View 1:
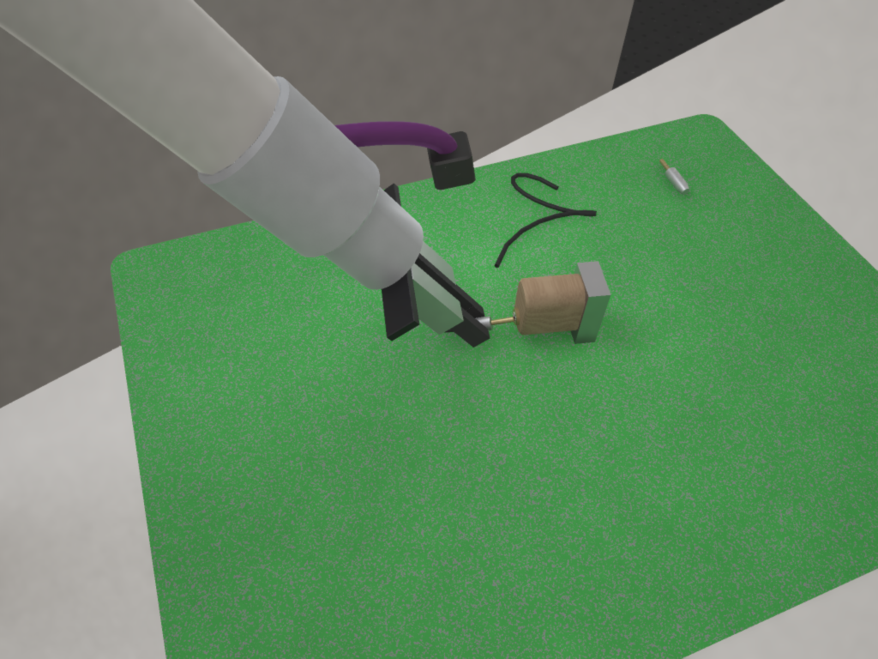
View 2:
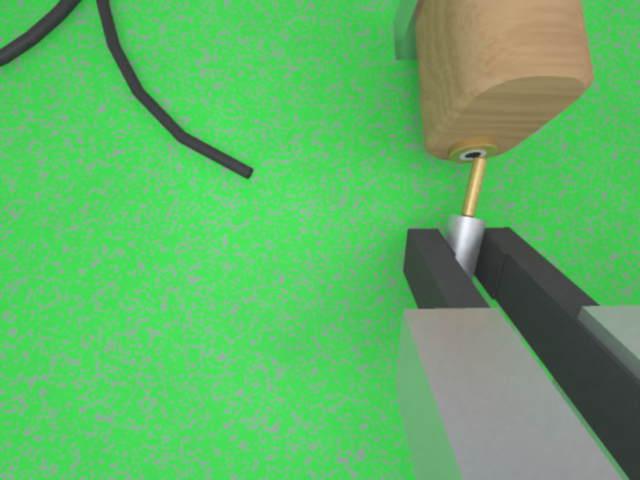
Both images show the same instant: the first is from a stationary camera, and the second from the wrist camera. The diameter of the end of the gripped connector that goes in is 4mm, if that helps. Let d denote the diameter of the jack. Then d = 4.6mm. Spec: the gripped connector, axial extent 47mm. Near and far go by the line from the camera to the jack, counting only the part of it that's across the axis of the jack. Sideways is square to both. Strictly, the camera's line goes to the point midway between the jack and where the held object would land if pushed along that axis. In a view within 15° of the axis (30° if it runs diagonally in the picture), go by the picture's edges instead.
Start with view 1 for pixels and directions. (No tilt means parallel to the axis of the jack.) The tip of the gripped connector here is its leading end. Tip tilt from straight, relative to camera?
21° toward the camera.

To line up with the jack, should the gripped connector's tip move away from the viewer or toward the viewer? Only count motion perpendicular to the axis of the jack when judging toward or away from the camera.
Away

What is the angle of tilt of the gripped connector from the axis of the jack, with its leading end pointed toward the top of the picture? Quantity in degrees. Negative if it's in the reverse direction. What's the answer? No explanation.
4

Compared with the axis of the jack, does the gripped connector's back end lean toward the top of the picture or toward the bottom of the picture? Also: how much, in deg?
Down, 4°
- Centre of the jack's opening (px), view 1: (514, 316)
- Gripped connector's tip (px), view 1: (514, 319)
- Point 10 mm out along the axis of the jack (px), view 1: (501, 317)
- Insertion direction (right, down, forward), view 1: [0.99, -0.09, 0.10]
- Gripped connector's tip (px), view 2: (480, 157)
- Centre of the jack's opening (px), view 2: (472, 155)
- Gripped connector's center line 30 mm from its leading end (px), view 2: (458, 255)
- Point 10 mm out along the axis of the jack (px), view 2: (476, 187)
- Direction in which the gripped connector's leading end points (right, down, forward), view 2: [0.16, -0.98, -0.14]
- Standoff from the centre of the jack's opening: 0.7 mm
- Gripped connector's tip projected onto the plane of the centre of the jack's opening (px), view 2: (480, 155)
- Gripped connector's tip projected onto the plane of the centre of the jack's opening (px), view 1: (515, 319)

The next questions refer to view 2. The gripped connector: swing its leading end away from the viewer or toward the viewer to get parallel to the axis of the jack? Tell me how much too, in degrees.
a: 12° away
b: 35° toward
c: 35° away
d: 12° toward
a
